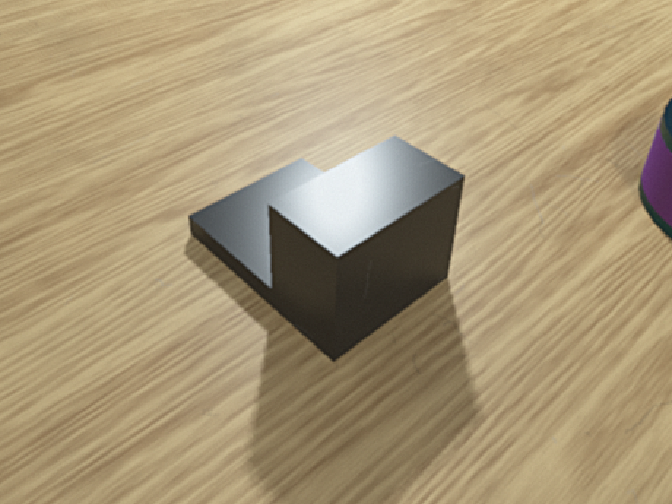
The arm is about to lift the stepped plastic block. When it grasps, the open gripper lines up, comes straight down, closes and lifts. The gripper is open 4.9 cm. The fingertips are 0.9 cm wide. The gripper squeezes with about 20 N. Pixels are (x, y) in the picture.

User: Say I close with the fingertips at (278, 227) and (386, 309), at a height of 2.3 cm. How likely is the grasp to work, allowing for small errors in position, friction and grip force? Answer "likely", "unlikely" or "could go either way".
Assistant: likely
